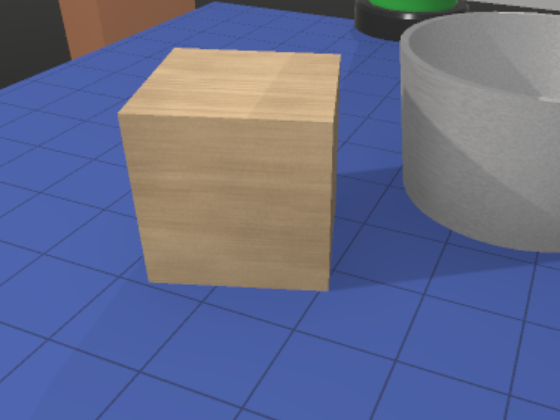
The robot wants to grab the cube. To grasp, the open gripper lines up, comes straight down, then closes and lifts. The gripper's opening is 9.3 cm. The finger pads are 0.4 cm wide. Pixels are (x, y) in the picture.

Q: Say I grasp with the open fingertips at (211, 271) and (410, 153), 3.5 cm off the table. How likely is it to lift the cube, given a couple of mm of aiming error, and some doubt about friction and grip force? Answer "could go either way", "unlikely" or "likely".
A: unlikely
